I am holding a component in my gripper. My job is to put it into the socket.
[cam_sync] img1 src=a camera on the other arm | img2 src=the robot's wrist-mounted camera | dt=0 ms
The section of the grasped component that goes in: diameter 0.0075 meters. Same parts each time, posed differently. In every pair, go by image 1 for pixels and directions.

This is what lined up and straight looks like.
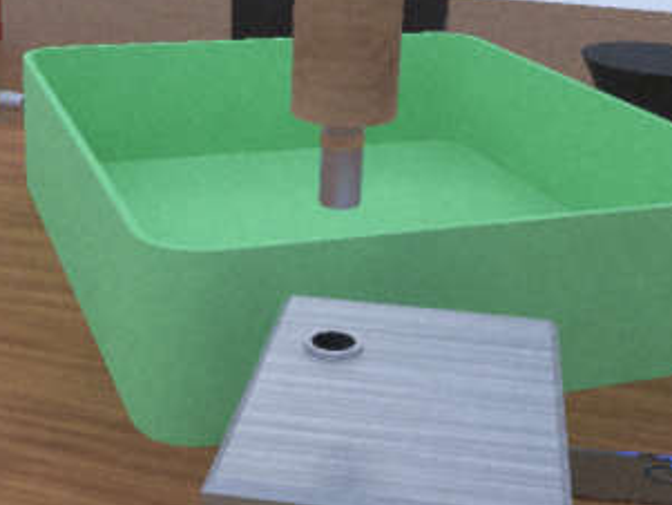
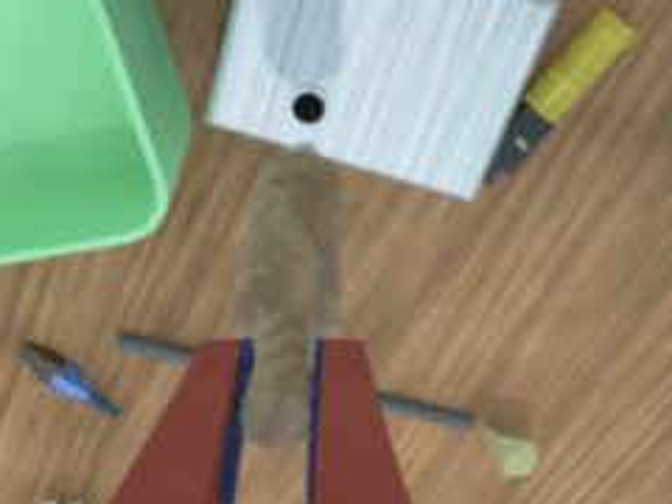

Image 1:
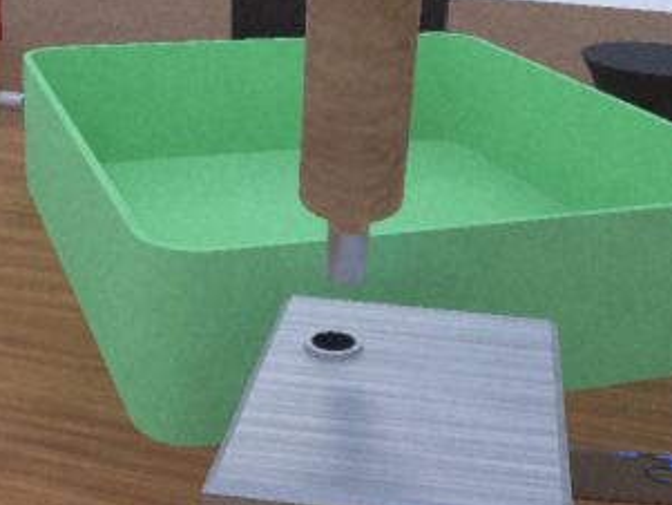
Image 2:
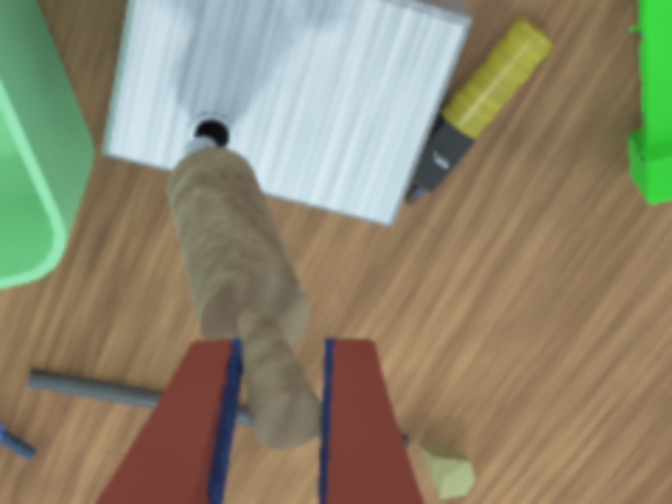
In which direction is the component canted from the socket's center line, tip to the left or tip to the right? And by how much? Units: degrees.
Left, 1°

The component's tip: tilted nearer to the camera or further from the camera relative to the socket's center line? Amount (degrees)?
Further, 12°
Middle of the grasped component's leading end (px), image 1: x=345, y=274
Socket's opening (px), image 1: x=333, y=340
